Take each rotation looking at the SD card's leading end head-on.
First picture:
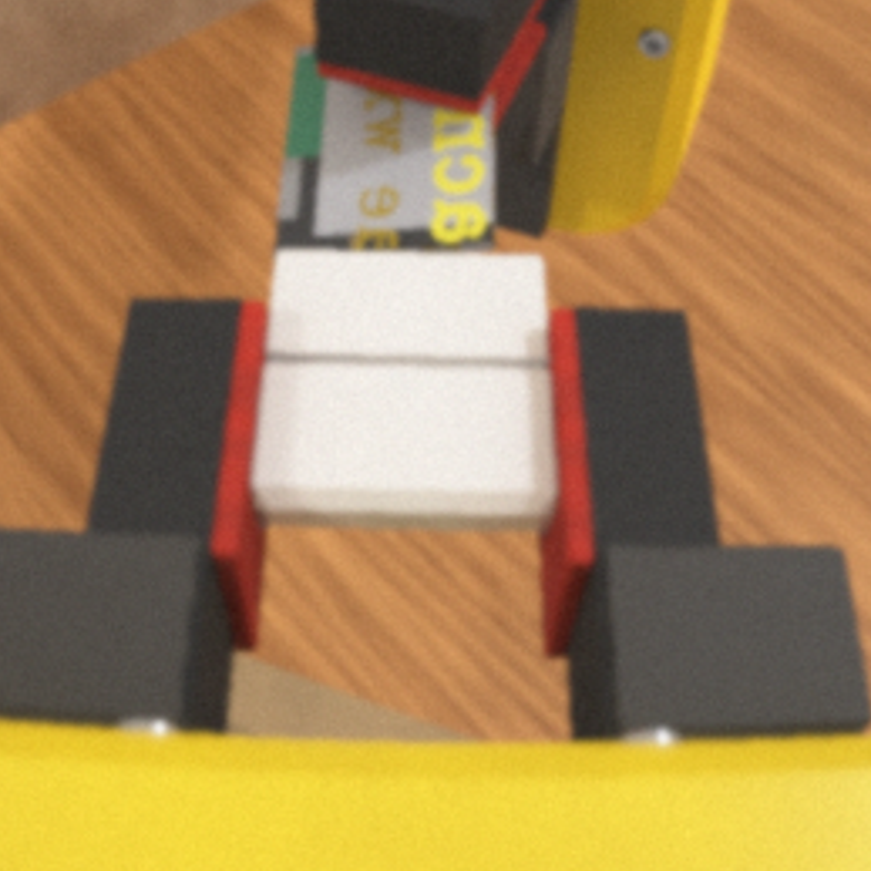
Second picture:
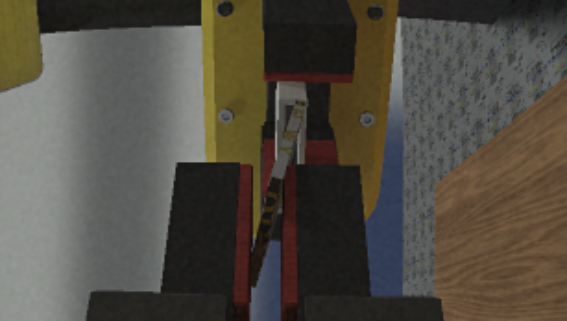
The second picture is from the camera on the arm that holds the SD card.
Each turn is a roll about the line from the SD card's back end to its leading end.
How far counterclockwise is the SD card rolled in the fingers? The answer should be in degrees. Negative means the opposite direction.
11
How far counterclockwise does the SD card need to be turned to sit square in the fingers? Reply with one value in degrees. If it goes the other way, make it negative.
-11
